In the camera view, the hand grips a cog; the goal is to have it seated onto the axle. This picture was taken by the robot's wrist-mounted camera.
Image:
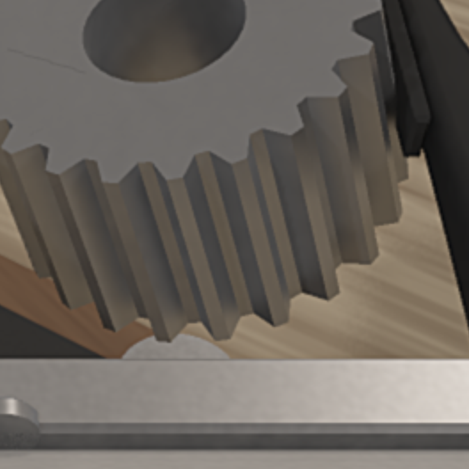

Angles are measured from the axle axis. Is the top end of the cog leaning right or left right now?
Left
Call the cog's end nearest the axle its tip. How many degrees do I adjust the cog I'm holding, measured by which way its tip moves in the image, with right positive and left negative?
-16°
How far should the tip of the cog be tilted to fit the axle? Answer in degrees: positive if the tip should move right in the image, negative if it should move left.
-16°
